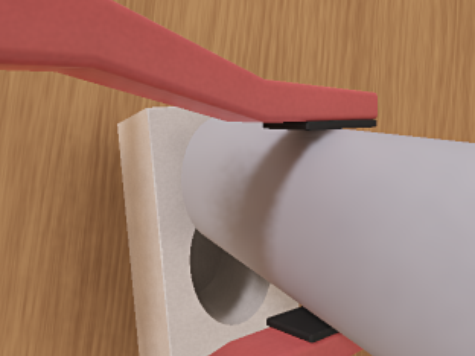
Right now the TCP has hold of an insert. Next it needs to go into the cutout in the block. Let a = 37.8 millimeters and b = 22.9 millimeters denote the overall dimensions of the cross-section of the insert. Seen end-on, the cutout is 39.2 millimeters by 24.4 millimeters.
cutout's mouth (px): [232, 261]
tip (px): [222, 178]
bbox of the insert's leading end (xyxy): [181, 116, 260, 240]
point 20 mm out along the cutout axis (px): [253, 269]
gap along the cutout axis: 5 mm
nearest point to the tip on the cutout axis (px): [237, 262]
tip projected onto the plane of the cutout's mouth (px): [218, 178]

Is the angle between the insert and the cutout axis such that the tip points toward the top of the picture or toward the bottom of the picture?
up

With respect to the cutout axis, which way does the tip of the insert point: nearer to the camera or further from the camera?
nearer

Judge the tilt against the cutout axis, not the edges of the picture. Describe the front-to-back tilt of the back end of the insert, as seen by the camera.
Leaning away from the camera

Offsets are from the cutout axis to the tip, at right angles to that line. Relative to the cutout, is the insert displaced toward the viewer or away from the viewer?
Toward the viewer

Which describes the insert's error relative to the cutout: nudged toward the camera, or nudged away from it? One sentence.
It's nudged toward the camera.

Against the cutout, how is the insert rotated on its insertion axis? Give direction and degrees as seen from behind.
Clockwise 2°

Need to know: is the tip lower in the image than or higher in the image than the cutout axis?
higher

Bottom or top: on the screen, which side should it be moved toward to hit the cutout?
bottom
